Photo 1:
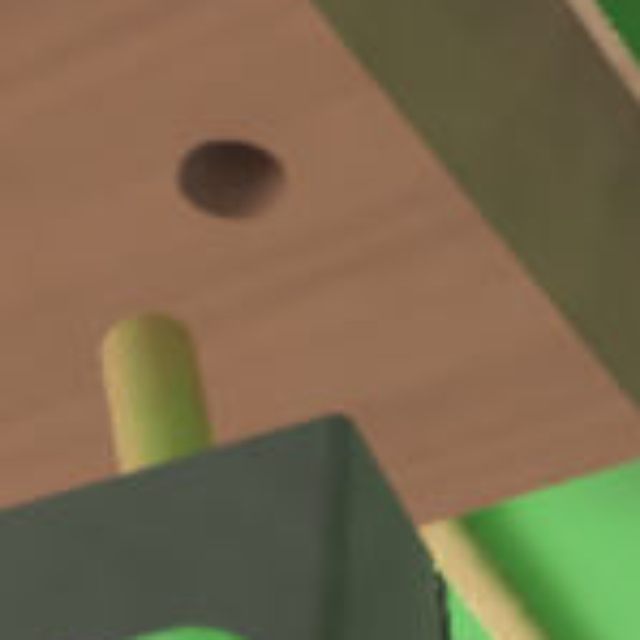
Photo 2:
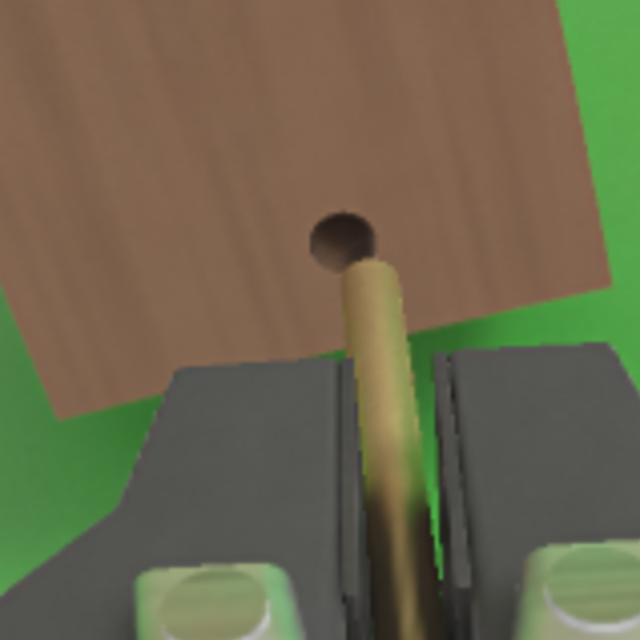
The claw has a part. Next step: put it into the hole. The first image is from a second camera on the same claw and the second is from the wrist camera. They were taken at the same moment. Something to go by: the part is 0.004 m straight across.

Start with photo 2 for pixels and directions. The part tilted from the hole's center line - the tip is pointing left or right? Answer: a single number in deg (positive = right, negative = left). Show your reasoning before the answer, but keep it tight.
Tip at x=369, y=282
20 mm back along its center line: x=395, y=507
If it were straight, that would be at x=377, y=435
The difference has a component of 15.6 px right
At about 17.52 px/mm, that's 15.6 / 17.52 = 0.9 mm
Its tail end leans asin(0.9 / 20) = 3° that way, so its tip points left
So: -3

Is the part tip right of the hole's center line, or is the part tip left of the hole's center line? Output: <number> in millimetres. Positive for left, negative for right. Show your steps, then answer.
Tip at x=369, y=282, hole at x=343, y=243
Gap along the axis ≈ 11.3 mm
Pushed straight in, it lands at x=365, y=218
Its miss has a component of 23.5 px right
Scale that way ≈ 13.27 px/mm
Offset = 23.5 / 13.27 = 1.8 mm
So: -1.8

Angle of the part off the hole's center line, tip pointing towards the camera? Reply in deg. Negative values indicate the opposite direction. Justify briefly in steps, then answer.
Tip at x=369, y=282
20 mm back along its center line: x=395, y=507
If it were straight, that would be at x=377, y=435
The difference has a component of 80.7 px away from the camera
At about 14.68 px/mm, that's 80.7 / 14.68 = 5.5 mm
Its tail end leans asin(5.5 / 20) = 16° that way, so its tip points towards the camera
So: 16

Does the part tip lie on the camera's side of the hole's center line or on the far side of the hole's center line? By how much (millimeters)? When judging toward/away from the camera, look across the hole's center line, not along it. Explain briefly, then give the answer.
Photo 2: tip at x=369, y=282, hole at x=343, y=243
Photo 1: tip at x=148, y=349, hole at x=232, y=180
Let g be the gap along the axis, d the offset away from photo 2's camera, and s the offset to the right in photo 2
s ≈ 1.8 mm
In photo 2 it looks 2.7 mm out along the axis: 0.4 g + 0.92 d - 0.02 s = 2.7
In photo 1 it looks 7.6 mm out along the axis: 0.71 g - 0.32 d - 0.62 s = 7.6
Solving: g = 11.4 mm, d = -2.0 mm
So: 2.0 mm to the camera's side
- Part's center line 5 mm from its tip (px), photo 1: x=162, y=427
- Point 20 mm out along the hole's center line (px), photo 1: x=183, y=528
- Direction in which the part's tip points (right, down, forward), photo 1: [-0.13, -0.71, 0.69]
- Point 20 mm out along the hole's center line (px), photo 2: x=345, y=369
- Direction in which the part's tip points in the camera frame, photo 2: [-0.09, -0.79, 0.60]
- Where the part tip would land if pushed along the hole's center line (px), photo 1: x=178, y=162

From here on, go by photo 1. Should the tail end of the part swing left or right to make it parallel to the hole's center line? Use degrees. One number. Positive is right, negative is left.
-13

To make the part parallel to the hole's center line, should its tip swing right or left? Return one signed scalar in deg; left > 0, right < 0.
-13
